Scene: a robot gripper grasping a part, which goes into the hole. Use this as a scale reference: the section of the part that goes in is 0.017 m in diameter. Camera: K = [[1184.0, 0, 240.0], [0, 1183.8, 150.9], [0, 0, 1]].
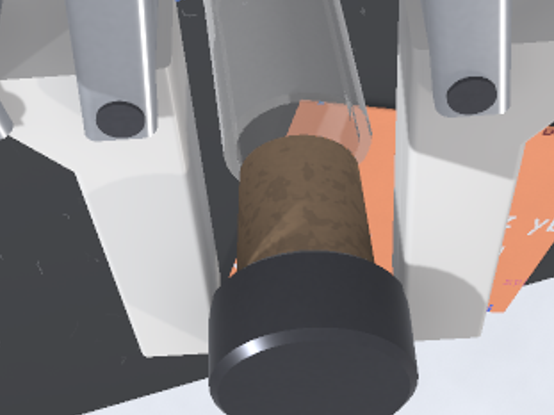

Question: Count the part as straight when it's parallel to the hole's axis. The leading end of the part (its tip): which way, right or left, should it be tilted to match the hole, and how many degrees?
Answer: Left, 5.0°

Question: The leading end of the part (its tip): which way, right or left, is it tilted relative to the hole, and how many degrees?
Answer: Right, 5.0°

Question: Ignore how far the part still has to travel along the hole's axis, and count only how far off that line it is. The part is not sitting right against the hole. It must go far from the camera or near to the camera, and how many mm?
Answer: Far from the camera, by 7 mm.

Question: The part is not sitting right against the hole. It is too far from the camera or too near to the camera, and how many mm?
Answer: Too near to the camera, by 7 mm.
